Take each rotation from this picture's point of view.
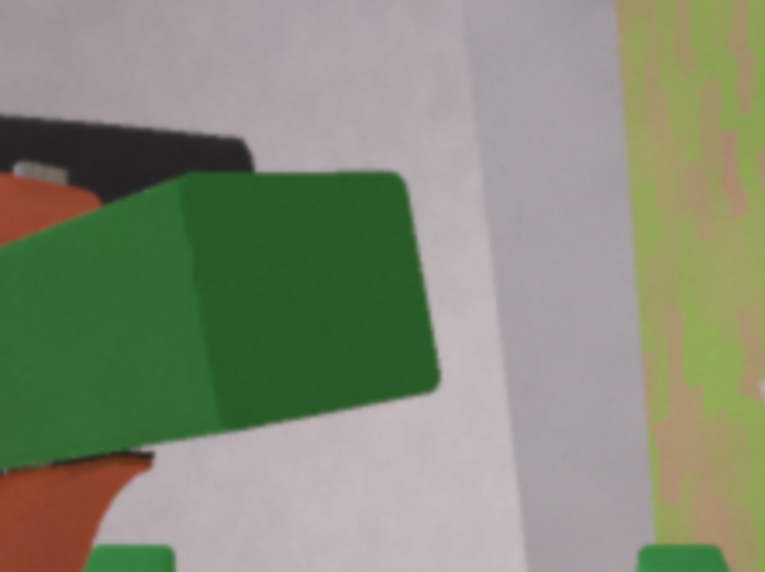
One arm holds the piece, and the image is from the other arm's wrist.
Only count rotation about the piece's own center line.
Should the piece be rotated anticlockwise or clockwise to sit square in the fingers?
Clockwise

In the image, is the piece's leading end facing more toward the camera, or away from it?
Toward
